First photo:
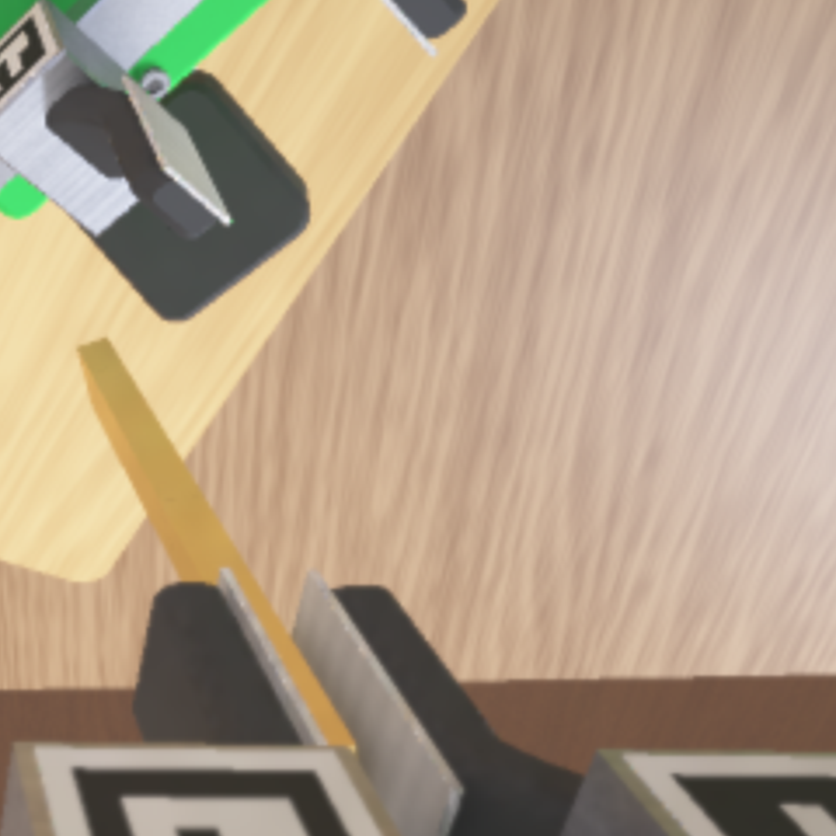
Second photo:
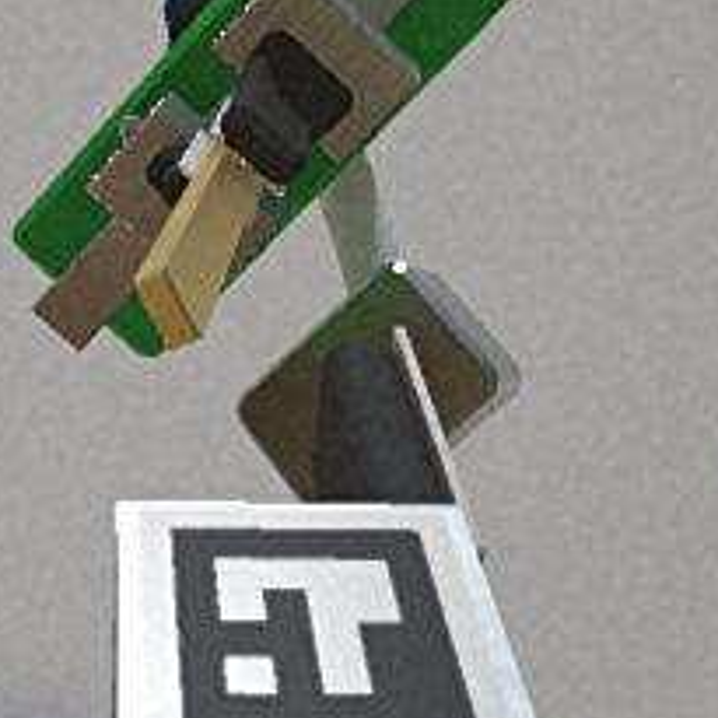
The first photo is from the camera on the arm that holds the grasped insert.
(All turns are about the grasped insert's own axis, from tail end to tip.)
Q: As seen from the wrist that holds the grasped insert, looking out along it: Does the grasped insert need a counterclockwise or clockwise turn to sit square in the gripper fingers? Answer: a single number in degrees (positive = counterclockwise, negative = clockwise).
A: -21
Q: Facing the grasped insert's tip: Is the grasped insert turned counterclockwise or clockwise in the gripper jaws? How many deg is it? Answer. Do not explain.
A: 21° clockwise
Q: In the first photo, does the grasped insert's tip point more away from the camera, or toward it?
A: away
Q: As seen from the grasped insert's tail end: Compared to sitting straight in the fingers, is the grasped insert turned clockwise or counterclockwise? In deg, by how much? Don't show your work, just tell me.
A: 21° counterclockwise
